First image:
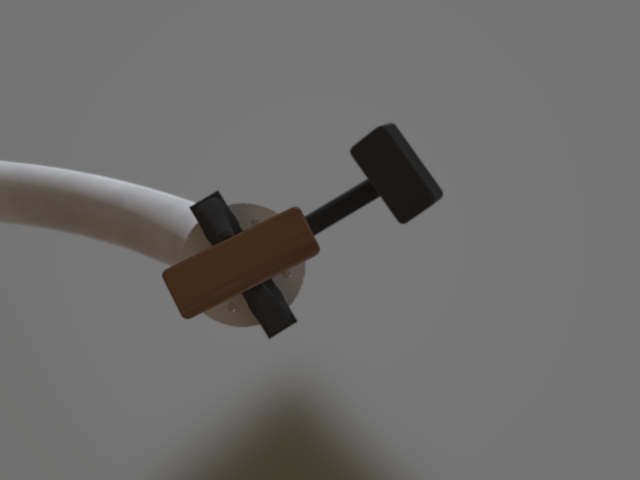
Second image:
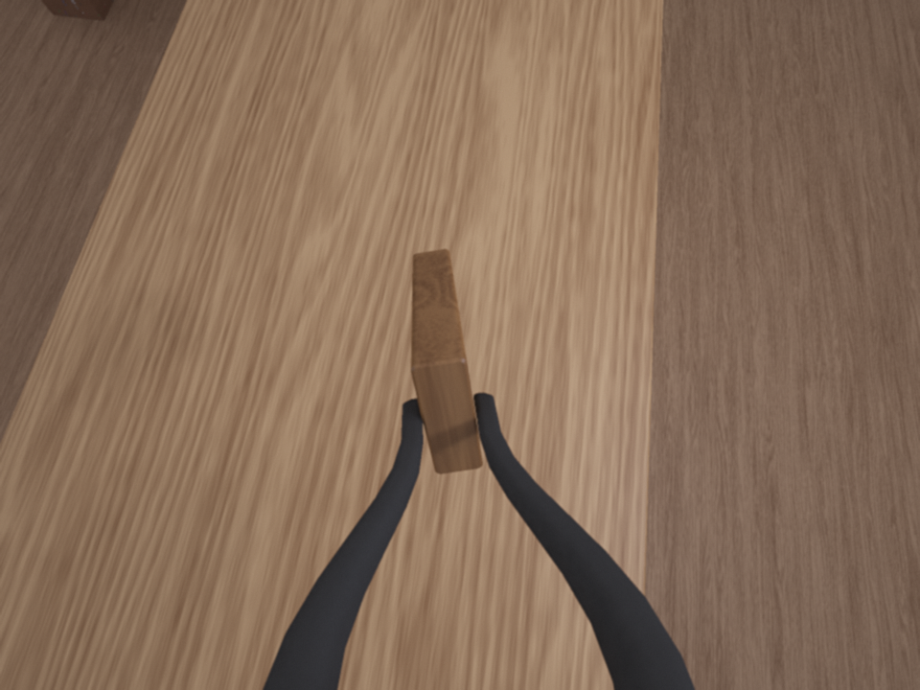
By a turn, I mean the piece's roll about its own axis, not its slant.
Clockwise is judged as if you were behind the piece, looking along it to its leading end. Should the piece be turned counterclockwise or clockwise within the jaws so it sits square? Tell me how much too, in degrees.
clockwise, 4.7°
